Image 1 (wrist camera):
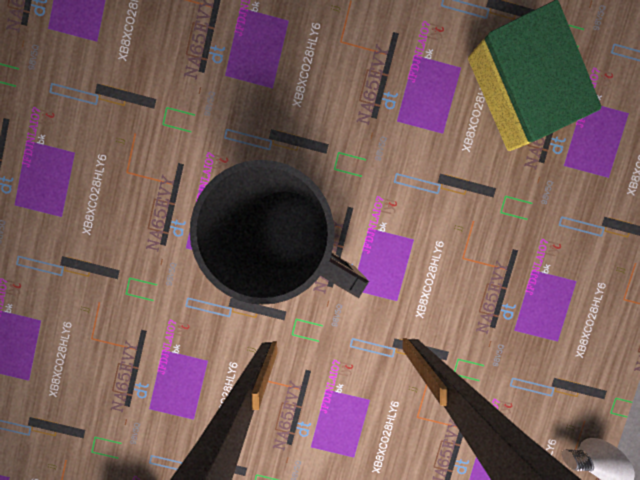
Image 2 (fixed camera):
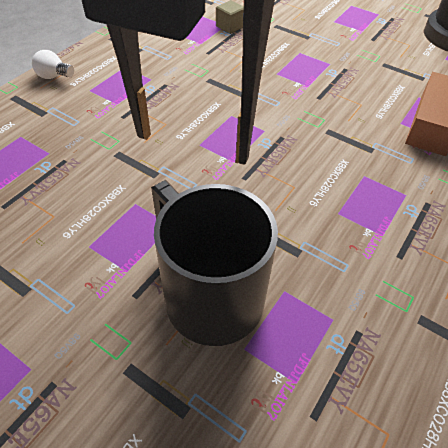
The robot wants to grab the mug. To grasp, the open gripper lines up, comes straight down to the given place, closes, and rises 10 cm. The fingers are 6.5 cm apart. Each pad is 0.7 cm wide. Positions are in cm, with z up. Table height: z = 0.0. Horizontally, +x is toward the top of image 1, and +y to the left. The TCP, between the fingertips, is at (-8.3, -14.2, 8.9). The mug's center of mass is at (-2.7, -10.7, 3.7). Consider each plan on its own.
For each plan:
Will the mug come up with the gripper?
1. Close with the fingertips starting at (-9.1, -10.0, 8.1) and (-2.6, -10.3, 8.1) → Yes.
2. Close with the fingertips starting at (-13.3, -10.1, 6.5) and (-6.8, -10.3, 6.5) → No.
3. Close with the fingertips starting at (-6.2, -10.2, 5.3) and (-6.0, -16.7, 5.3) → No.
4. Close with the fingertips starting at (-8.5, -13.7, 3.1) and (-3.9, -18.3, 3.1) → No.
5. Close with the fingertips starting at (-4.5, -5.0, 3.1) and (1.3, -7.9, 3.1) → No.
